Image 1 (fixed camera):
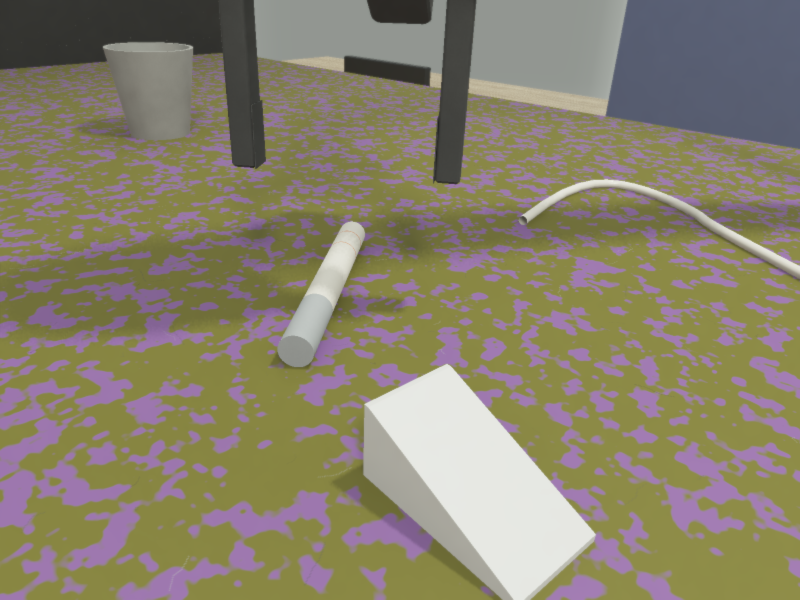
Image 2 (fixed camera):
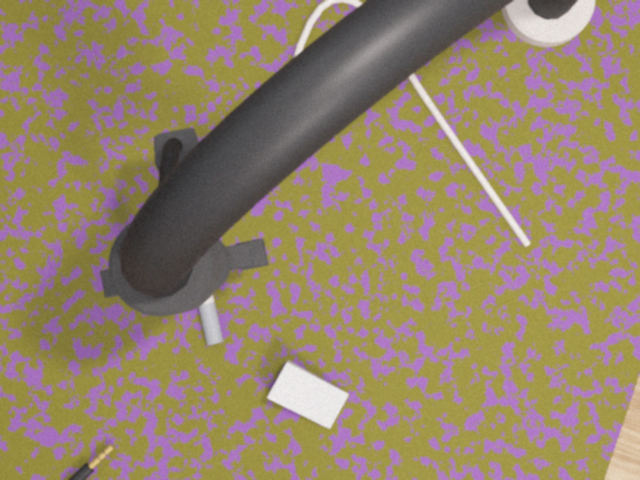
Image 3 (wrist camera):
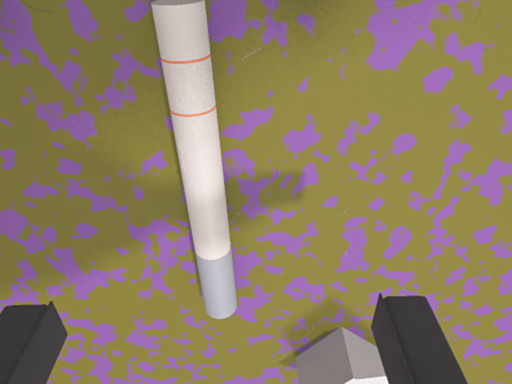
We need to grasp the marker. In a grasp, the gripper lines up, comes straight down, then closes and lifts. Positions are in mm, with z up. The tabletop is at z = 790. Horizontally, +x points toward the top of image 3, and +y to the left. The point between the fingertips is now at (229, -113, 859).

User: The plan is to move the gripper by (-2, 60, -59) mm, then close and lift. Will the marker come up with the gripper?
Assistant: No
